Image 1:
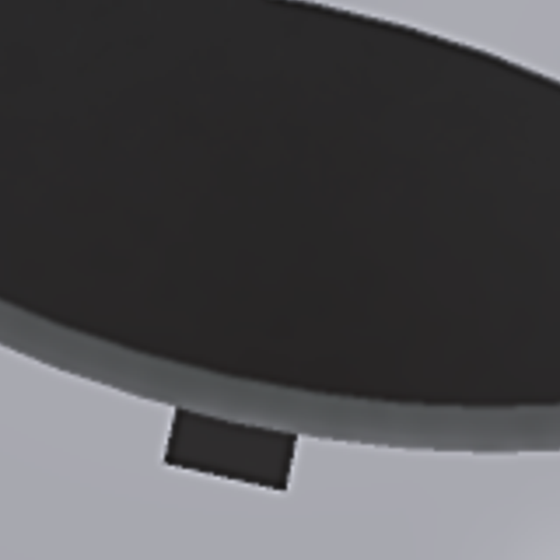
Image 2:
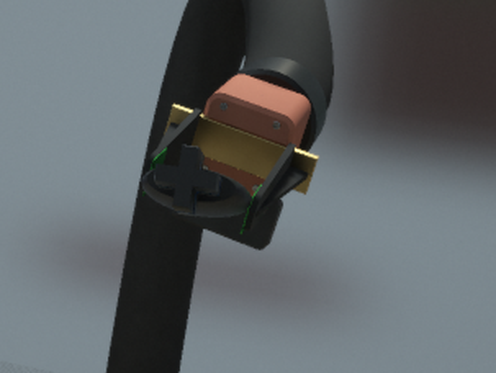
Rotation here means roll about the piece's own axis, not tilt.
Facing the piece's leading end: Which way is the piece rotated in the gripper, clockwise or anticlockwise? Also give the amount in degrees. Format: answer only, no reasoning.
anticlockwise, 13°
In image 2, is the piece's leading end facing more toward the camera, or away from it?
toward
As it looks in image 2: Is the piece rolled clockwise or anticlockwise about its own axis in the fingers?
anticlockwise
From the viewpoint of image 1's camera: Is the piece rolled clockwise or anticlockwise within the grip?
clockwise
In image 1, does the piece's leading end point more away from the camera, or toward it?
away
